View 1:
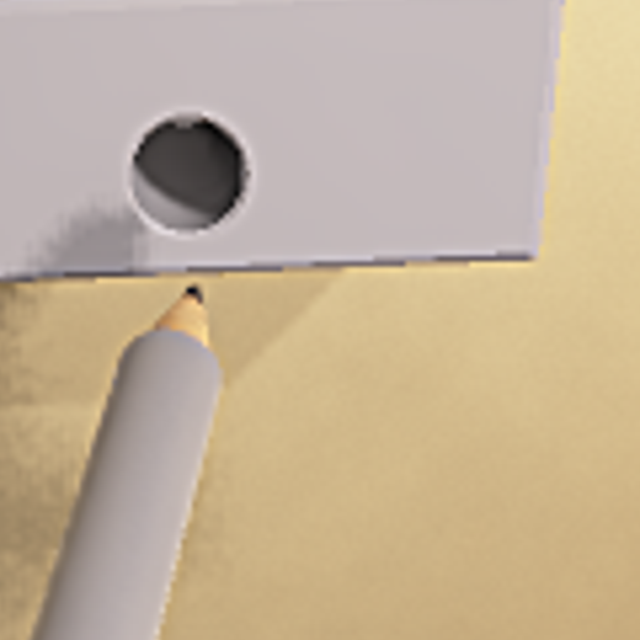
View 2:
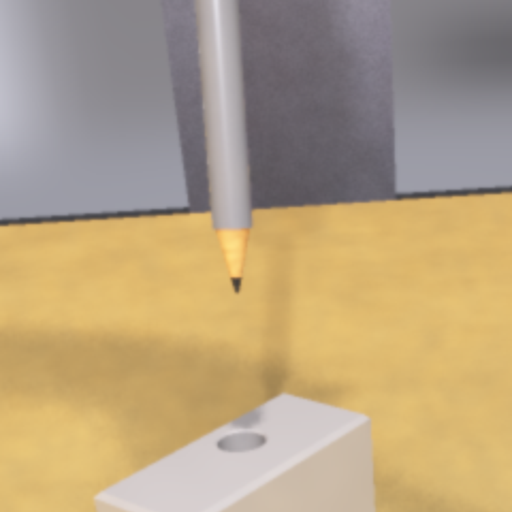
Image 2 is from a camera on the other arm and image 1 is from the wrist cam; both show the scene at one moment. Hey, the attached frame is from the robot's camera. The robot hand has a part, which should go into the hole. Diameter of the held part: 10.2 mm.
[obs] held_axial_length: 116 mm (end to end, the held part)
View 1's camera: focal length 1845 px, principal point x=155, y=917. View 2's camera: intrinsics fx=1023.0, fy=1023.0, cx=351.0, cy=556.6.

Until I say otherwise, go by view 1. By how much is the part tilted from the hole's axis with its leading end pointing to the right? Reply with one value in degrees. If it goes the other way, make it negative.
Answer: +10
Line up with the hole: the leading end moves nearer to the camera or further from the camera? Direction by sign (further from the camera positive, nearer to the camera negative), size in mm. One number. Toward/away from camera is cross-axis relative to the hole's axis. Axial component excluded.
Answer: +5.5
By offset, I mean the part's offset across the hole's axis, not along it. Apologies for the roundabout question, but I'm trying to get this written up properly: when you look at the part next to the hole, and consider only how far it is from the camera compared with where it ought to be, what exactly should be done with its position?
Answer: Move it farther from the camera
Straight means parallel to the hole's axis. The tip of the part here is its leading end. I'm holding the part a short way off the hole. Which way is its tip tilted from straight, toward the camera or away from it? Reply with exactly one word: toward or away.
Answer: toward
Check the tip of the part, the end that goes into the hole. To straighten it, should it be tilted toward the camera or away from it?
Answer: Away from it
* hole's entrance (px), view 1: x=187, y=178
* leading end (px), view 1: x=195, y=288
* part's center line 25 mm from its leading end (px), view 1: x=153, y=431
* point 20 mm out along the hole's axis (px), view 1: x=189, y=246
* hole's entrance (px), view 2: x=241, y=440
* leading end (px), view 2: x=237, y=292
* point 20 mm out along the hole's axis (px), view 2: x=233, y=373
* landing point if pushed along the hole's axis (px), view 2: x=254, y=445
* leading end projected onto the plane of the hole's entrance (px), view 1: x=189, y=131
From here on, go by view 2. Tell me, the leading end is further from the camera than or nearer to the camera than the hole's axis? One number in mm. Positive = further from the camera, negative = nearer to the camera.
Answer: -4.2
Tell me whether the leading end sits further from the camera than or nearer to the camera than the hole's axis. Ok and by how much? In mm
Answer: nearer, 4.2 mm
